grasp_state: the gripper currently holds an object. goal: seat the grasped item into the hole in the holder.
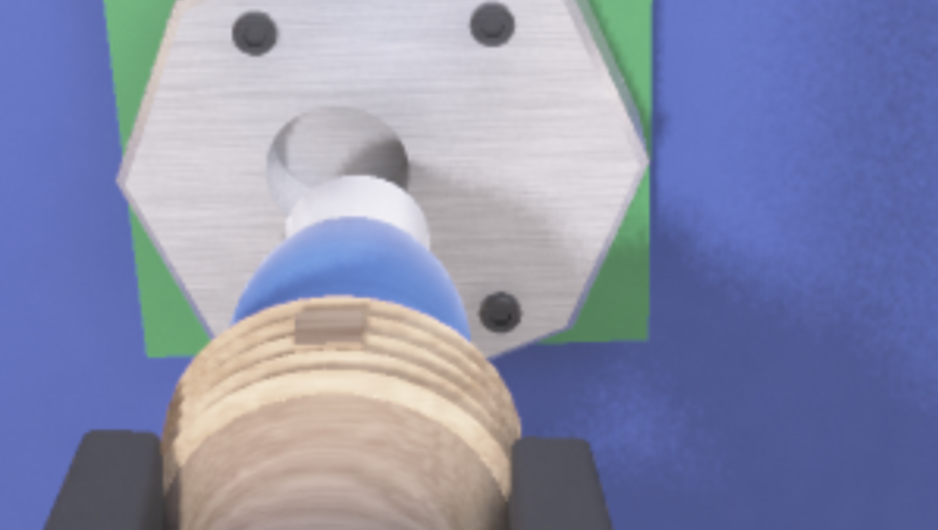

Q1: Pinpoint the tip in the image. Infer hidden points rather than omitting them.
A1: x=357, y=236
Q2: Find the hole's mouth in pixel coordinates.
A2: x=337, y=171
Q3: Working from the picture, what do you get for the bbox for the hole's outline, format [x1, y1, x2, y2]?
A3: [265, 106, 409, 235]
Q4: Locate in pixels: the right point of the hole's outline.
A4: x=409, y=177
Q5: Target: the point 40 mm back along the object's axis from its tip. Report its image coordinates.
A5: x=342, y=455
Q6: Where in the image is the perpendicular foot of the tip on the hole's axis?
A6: x=332, y=222
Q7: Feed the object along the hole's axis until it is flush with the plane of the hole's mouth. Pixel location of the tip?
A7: x=360, y=185
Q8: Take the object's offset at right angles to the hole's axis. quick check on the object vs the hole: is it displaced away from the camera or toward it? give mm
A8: away from the camera, 1 mm
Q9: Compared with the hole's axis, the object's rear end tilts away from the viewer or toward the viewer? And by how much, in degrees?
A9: 0 deg
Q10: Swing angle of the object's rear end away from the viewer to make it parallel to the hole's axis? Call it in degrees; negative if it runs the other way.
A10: 0
